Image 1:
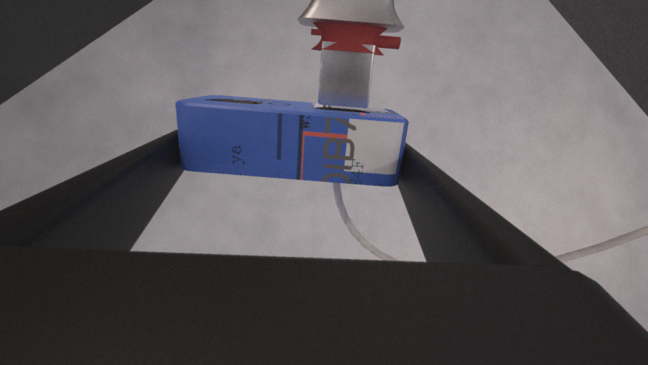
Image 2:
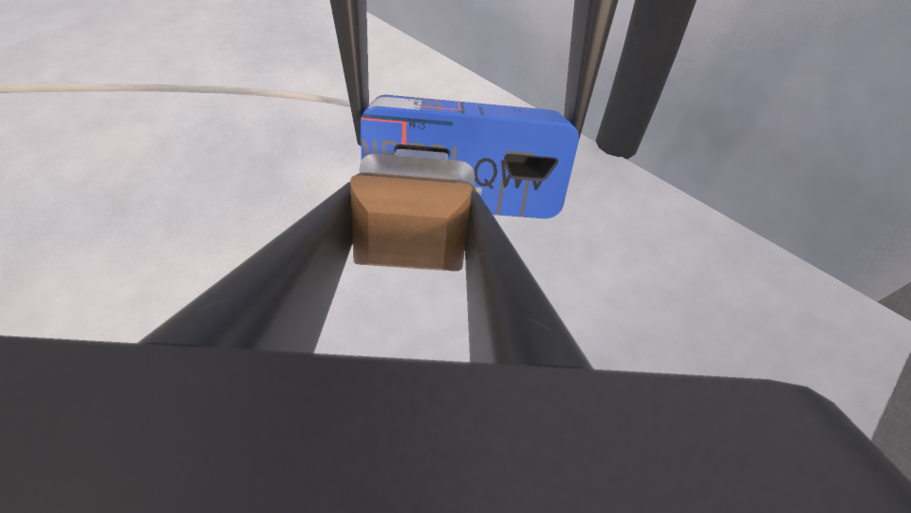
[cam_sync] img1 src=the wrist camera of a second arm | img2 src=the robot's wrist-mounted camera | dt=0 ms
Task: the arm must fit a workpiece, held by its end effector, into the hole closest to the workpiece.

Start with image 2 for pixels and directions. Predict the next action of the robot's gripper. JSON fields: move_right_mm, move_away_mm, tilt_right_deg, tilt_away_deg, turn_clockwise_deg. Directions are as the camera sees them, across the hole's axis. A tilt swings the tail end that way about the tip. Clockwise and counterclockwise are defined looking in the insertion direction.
{"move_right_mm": 0.0, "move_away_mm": 0.0, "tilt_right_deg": 0, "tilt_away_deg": 0, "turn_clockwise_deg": 0}
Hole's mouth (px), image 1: (342, 109)
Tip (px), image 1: (342, 105)
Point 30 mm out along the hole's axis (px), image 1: (349, 34)
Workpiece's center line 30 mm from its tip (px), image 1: (349, 29)
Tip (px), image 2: (421, 160)
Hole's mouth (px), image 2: (421, 159)
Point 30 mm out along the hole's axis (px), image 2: (417, 184)
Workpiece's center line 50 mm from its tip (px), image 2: (413, 208)
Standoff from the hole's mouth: 2 mm
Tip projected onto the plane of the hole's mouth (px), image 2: (421, 159)
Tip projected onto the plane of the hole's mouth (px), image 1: (342, 109)
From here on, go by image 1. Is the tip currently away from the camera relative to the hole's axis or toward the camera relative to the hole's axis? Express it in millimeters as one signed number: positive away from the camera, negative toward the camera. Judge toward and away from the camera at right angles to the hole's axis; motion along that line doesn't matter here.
0
